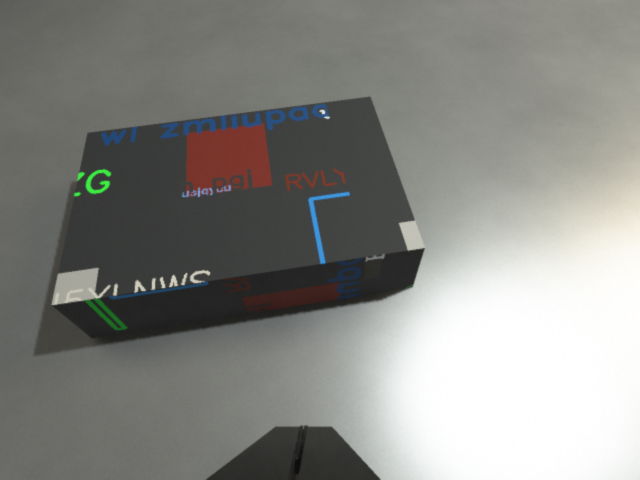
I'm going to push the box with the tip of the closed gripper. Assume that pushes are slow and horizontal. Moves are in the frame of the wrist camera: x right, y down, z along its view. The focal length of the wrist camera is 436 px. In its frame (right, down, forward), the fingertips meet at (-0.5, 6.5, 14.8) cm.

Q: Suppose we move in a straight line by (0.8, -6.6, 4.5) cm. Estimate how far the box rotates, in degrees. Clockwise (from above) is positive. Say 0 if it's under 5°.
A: -17
